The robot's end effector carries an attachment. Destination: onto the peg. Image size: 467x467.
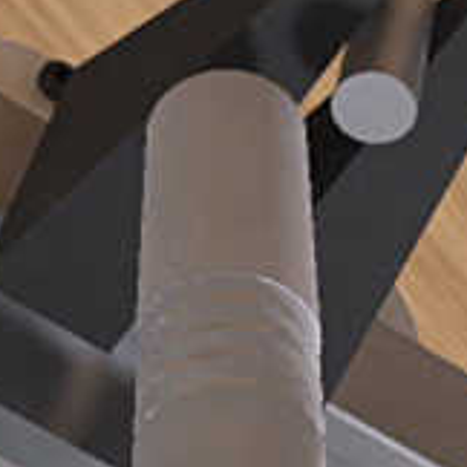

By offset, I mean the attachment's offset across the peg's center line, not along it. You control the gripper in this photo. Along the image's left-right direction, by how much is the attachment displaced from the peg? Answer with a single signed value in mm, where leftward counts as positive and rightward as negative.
+10.5 mm
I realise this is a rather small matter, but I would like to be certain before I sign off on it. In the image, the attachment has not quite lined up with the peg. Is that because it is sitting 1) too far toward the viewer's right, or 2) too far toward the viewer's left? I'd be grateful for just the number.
2
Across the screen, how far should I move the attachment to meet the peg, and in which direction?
10.5 mm to the right
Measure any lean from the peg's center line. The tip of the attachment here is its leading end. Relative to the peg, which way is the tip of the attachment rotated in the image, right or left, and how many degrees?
Left, 10 degrees
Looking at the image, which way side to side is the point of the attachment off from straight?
Left
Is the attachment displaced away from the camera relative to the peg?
Yes
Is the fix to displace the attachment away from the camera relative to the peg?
No
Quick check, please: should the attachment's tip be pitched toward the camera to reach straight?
Yes
